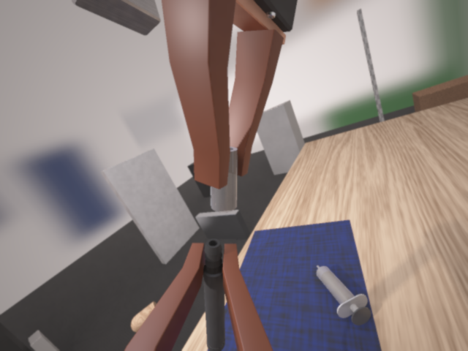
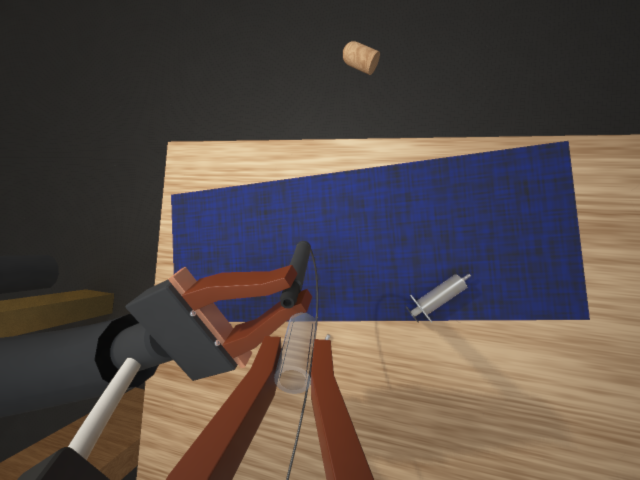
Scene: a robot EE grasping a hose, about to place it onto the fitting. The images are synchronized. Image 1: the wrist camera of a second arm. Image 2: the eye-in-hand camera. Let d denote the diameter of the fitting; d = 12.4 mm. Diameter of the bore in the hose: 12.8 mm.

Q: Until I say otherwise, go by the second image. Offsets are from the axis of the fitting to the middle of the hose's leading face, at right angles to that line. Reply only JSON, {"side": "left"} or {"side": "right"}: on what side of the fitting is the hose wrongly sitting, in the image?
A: {"side": "right"}

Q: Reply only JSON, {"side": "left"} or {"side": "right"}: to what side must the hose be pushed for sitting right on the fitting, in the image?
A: {"side": "left"}

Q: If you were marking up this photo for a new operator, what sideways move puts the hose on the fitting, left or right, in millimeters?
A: Left, 13 mm
